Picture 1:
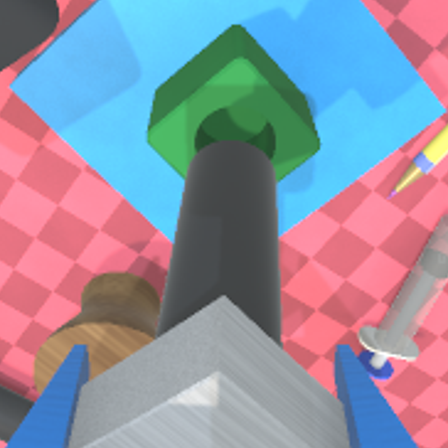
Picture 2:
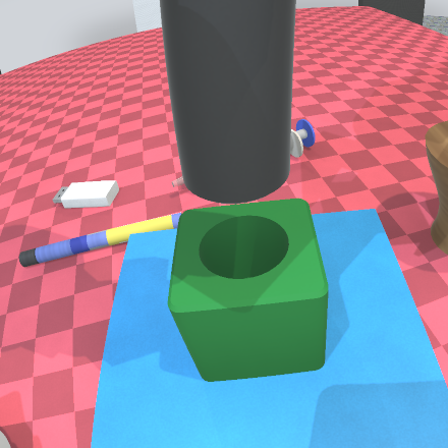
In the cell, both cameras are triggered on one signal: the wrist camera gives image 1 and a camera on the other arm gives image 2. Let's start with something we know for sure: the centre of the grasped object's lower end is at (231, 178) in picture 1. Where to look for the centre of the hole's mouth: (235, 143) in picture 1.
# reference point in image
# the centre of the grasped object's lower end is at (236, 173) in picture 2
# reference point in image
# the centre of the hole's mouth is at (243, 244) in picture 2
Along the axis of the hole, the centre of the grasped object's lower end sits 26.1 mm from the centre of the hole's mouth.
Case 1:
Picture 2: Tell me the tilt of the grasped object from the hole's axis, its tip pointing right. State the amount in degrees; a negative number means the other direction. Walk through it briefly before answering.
Tip at (236, 173)
30 mm back along its center line: (229, 58)
If it were straight, that would be at (223, 57)
The difference has a component of 6.4 px right
At about 4.74 px/mm, that's 6.4 / 4.74 = 1.4 mm
Its tail end leans asin(1.4 / 30) = 3° that way, so its tip points left
Answer: -3

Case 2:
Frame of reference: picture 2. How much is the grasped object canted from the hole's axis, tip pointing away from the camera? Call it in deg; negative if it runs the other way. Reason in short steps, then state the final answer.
Tip at (236, 173)
30 mm back along its center line: (229, 58)
If it were straight, that would be at (223, 57)
The difference has a component of 1.4 px closer to the camera
At about 1.24 px/mm, that's 1.4 / 1.24 = 1.1 mm
Its tail end leans asin(1.1 / 30) = 2° that way, so its tip points farther from the camera
Answer: 2

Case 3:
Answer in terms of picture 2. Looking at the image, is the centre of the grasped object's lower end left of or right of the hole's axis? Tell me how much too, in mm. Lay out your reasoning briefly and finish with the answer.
Tip at (236, 173), hole at (243, 244)
Gap along the axis ≈ 26.1 mm
Pushed straight in, it lands at (247, 248)
Its miss has a component of 3.3 px right
Scale that way ≈ 3.38 px/mm
Offset = 3.3 / 3.38 = 1.0 mm
Answer: 1.0 mm right

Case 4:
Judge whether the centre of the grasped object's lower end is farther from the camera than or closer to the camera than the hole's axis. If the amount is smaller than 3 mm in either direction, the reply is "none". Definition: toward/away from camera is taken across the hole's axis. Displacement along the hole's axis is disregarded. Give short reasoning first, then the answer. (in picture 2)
Picture 2: tip at (236, 173), hole at (243, 244)
Picture 1: tip at (231, 178), hole at (235, 143)
Let g be the gap along the axis, d the offset away from picture 2's camera, and s the offset to the right in picture 2
s ≈ 1.0 mm
In picture 2 it looks 17.8 mm out along the axis: 0.73 g + 0.68 d = 17.8
In picture 1 it looks -2.0 mm across the axis (right is positive): 0.66 d - 0.75 s = -2.0
Solving: g = 26.1 mm, d = -1.9 mm
Answer: none

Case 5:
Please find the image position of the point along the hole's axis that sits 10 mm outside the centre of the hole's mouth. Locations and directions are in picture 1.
(236, 156)

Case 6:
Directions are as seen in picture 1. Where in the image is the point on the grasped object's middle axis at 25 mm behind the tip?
(228, 222)

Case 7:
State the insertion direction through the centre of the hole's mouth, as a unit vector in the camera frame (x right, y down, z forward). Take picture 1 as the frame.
[0.00, -0.42, 0.91]

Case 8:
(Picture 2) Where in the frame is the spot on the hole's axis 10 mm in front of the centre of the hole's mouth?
(239, 218)

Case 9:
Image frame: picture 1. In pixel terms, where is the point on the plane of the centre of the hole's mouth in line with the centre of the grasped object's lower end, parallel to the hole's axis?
(229, 142)
